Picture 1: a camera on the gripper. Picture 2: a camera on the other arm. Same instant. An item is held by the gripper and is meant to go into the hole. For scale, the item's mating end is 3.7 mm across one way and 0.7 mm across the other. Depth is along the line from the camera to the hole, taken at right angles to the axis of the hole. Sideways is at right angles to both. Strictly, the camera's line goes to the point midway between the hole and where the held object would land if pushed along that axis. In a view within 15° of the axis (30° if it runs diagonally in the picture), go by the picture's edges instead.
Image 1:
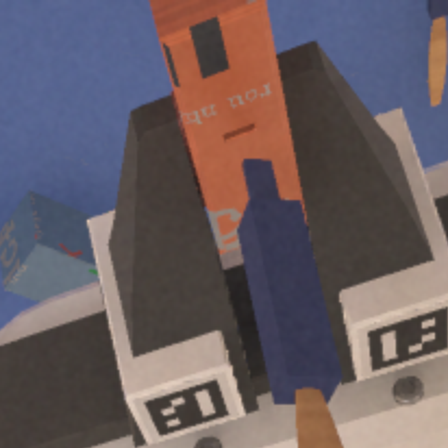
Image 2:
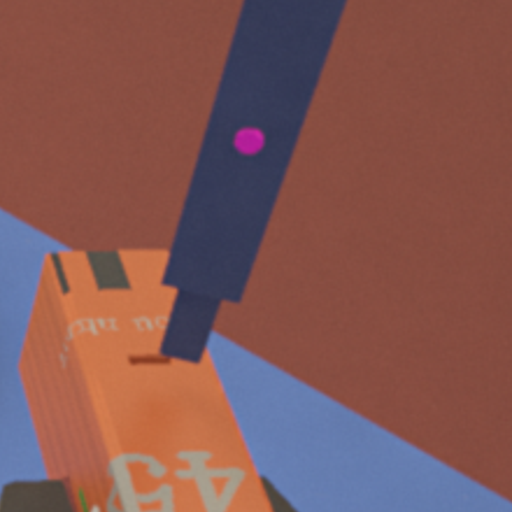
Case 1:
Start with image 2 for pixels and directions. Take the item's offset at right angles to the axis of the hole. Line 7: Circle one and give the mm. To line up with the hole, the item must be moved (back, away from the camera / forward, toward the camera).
Back, away from the camera, 2 mm
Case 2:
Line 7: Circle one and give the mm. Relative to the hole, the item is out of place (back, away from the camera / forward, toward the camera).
Forward, toward the camera, 2 mm
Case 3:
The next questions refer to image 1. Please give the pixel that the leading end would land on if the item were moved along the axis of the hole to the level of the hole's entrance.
[251, 145]
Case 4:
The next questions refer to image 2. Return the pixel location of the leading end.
[179, 357]
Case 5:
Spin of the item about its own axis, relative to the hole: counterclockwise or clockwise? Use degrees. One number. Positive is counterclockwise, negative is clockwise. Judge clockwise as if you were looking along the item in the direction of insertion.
-27
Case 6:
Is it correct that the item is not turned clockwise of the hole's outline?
No
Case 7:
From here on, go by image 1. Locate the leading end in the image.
[256, 161]
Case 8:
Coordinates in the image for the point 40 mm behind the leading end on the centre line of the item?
[315, 423]
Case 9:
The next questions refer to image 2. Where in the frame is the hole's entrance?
[151, 359]
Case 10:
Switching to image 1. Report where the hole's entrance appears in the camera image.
[239, 132]
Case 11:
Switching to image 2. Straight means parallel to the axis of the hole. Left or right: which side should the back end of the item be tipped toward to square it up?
Right
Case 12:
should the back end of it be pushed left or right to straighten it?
right
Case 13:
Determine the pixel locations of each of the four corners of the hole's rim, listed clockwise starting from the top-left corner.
[128, 356], [171, 355], [173, 362], [131, 363]
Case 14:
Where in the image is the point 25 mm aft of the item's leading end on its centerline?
[261, 101]
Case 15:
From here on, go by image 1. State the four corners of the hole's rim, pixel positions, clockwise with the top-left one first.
[222, 135], [254, 124], [255, 130], [224, 141]
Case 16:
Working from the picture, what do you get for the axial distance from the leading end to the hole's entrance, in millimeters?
3 mm
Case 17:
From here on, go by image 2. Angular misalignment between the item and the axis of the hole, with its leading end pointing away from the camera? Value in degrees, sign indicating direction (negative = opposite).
1
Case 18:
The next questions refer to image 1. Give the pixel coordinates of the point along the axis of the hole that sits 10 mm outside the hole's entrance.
[255, 190]
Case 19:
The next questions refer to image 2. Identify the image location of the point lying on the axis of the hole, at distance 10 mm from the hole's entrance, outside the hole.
[182, 271]
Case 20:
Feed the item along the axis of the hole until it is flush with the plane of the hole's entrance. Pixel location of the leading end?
[170, 379]
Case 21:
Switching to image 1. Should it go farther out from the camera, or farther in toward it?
Farther in toward the camera, 3 mm.
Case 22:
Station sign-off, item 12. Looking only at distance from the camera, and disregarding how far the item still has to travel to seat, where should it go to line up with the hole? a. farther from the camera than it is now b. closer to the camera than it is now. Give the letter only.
b
